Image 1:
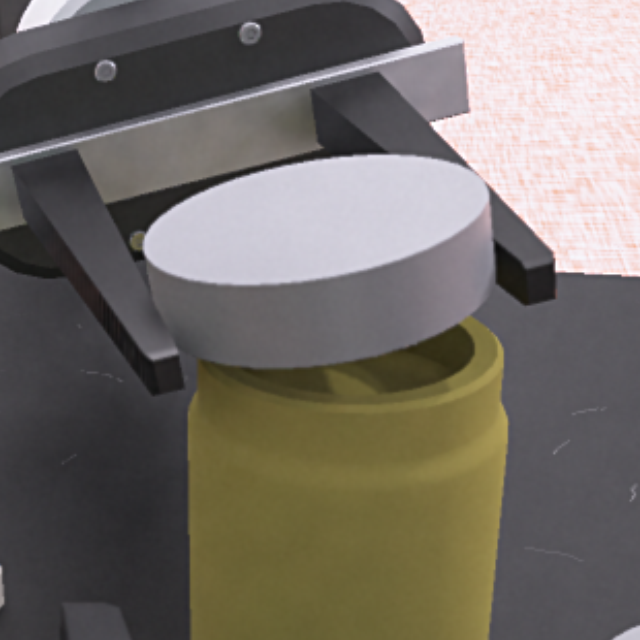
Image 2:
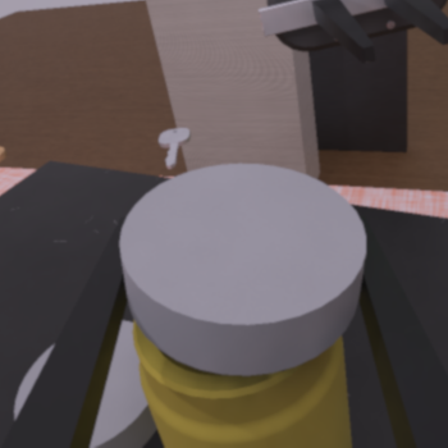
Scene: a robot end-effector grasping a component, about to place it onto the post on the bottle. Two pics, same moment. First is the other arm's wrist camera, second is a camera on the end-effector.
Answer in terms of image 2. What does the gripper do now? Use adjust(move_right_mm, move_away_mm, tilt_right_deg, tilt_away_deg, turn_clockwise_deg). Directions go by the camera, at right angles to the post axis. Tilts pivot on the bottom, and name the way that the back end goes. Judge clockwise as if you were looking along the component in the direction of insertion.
adjust(-4.5, 1.1, -9, 3, 0)
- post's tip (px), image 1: [346, 341]
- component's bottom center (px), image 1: [320, 294]
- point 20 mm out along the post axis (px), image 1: [350, 232]
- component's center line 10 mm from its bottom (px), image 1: [312, 239]
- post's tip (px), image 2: [230, 302]
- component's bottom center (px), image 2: [243, 273]
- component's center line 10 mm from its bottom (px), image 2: [243, 241]
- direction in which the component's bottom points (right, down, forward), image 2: [0.00, 0.87, 0.48]
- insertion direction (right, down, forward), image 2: [0.15, 0.87, 0.46]
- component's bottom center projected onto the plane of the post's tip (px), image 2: [248, 301]
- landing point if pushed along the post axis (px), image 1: [318, 343]
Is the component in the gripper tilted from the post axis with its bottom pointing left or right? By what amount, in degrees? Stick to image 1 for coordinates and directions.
right, 9°
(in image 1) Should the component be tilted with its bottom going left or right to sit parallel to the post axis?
left
